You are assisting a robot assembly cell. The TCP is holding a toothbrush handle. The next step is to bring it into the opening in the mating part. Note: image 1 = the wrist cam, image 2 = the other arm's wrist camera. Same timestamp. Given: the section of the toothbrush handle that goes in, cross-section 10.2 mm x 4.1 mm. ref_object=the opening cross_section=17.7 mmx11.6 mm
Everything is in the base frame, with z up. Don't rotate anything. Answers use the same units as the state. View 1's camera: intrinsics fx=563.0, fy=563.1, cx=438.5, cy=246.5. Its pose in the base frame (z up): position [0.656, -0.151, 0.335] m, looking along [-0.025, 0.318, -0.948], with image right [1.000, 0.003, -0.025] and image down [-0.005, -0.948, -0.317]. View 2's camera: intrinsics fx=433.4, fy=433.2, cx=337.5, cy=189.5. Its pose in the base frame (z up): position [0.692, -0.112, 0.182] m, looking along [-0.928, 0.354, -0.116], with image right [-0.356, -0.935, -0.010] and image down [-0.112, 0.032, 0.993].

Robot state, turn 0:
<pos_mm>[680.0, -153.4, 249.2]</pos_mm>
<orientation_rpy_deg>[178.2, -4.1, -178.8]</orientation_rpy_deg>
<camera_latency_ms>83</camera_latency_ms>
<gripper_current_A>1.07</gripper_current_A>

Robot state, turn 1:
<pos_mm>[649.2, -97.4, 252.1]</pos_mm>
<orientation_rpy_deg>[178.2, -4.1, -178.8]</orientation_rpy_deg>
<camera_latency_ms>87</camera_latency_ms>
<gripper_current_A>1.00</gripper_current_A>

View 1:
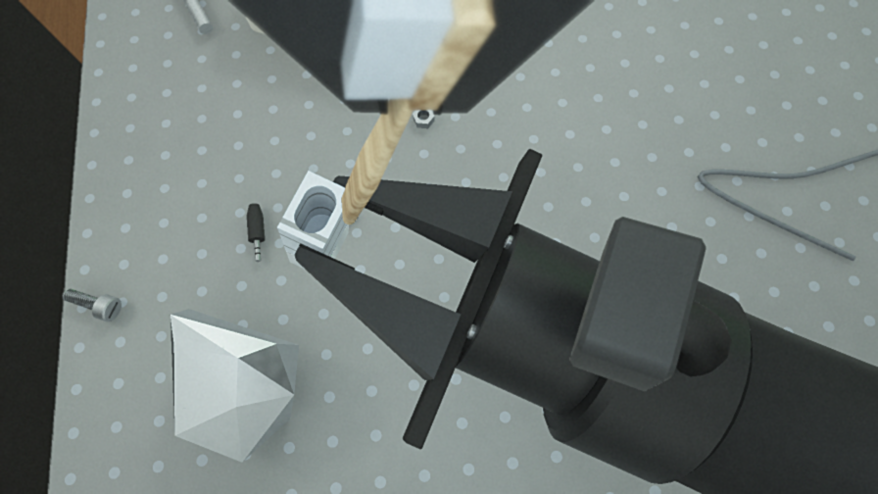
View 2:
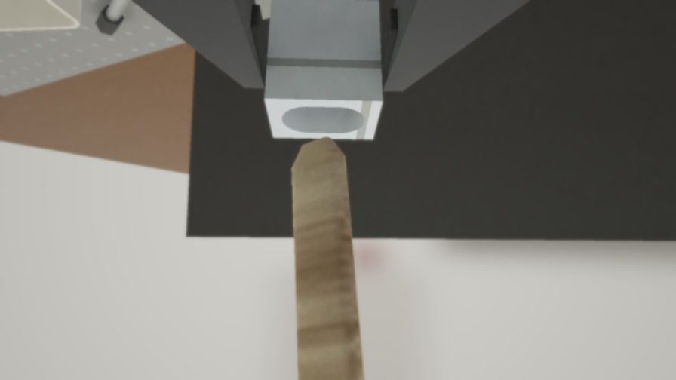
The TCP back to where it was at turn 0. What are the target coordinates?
[680.0, -153.4, 249.2]
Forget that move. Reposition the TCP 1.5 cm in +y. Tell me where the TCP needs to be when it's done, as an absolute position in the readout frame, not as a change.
[649.2, -82.4, 252.1]
